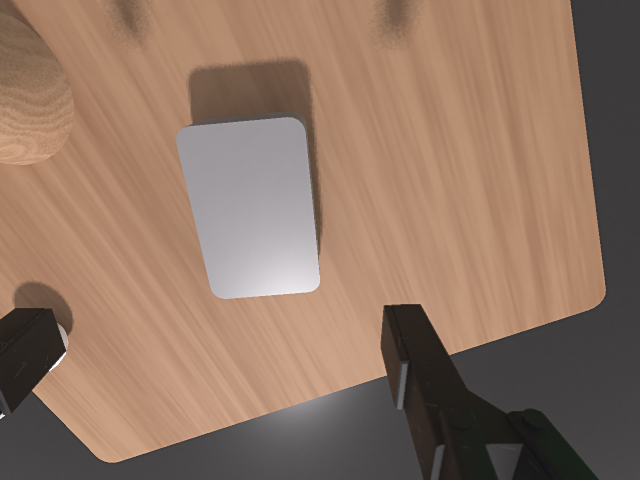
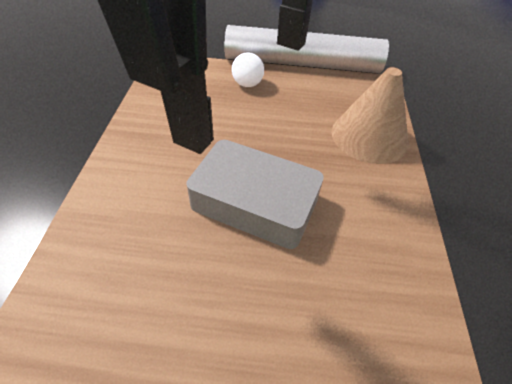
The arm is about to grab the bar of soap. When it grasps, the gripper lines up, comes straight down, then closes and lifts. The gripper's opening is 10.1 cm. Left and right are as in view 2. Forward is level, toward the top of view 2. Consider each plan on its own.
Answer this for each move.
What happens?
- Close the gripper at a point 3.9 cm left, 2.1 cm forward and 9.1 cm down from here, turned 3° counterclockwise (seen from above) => A finger catches its edge, and pushes it aside.
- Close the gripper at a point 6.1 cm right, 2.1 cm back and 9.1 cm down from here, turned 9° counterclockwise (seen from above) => The fingers miss it, and close on air.
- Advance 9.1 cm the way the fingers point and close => It's held firmly, and lifts cleanly.
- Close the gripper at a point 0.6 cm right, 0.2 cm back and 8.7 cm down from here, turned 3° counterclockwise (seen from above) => It's held firmly, and lifts cleanly.
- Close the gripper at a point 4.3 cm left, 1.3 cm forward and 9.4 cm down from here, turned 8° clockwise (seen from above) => It slips out as the fingers close.
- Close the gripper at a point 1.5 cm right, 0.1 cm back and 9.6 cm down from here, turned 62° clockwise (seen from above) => A finger hits the bar of soap on the way in.
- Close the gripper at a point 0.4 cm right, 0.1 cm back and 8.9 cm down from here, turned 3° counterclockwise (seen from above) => It's held firmly, and lifts cleanly.
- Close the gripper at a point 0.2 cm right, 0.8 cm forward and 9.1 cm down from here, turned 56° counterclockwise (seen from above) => A finger hits the bar of soap on the way in.
